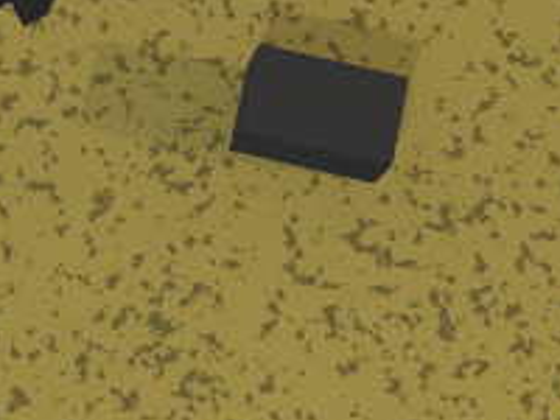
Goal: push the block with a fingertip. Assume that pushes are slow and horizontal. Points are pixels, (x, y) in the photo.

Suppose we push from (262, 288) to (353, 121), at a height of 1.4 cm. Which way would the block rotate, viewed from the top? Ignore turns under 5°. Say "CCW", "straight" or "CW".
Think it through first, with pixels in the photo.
In the photo, it goes mostly up.
The center of mass is at (317, 114). Projected to the push's height, it's at (321, 109).
The push's line passes right of the center of mass.
Pushing up, right of the center of mass, turns it counterclockwise.
Answer: CCW
